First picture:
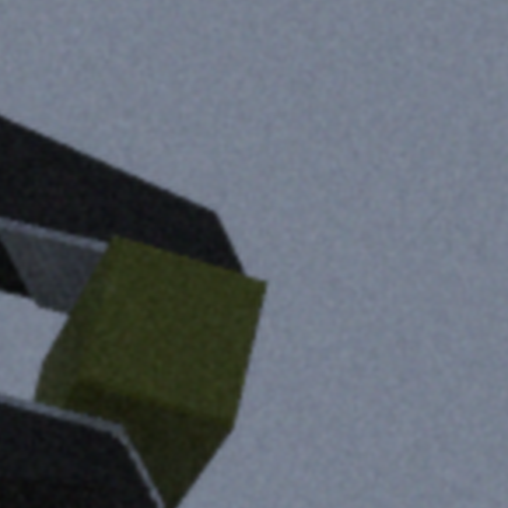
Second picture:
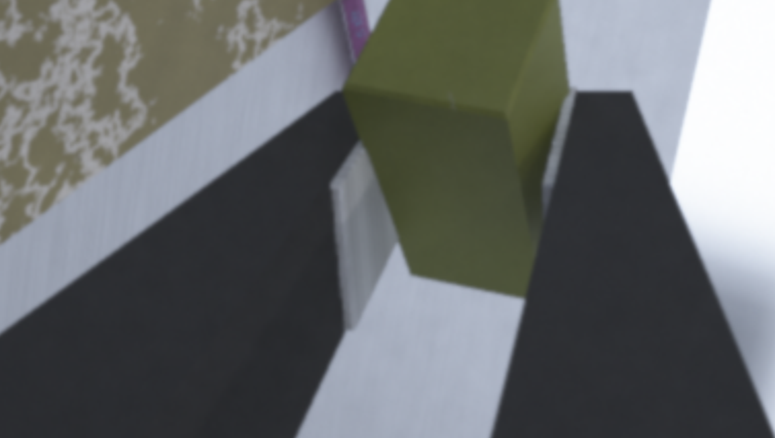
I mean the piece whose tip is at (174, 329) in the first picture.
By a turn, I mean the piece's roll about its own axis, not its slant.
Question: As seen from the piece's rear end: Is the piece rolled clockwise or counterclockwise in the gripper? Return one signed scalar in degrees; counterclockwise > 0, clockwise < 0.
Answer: -12
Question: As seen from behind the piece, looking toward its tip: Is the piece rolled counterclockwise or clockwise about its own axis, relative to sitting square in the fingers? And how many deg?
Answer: Clockwise, 12°
